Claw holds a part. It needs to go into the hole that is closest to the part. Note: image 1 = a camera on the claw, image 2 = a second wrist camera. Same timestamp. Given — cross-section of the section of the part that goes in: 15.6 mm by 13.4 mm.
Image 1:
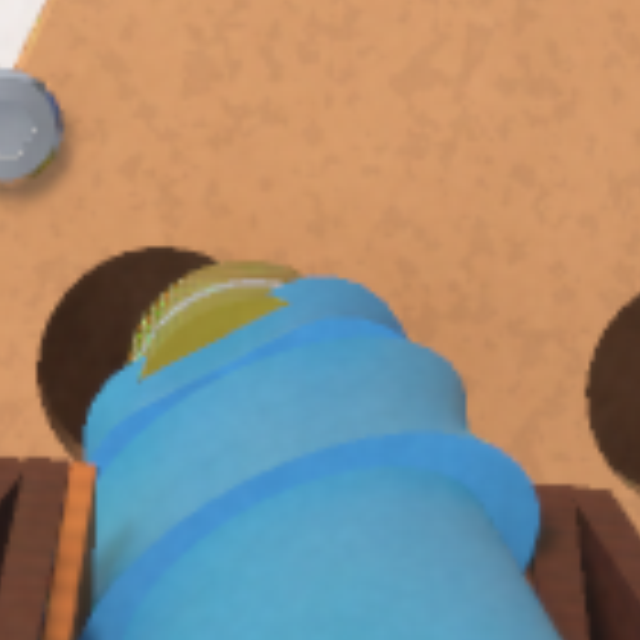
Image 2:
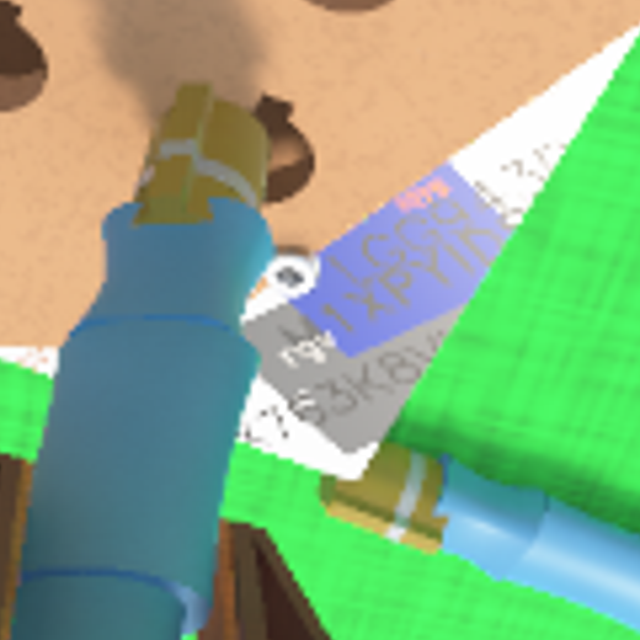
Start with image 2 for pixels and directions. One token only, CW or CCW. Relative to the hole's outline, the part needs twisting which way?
CW
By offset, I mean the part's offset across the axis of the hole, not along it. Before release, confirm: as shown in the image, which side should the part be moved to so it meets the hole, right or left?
Right
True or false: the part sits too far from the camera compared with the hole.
False
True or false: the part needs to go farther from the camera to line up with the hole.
True
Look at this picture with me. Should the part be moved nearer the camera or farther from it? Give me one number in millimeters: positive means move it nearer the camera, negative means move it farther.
-0.9 mm
